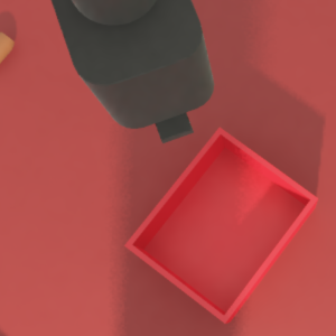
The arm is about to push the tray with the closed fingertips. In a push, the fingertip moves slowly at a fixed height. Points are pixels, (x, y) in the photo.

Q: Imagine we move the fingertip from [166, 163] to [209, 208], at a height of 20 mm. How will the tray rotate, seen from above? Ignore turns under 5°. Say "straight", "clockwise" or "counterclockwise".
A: straight
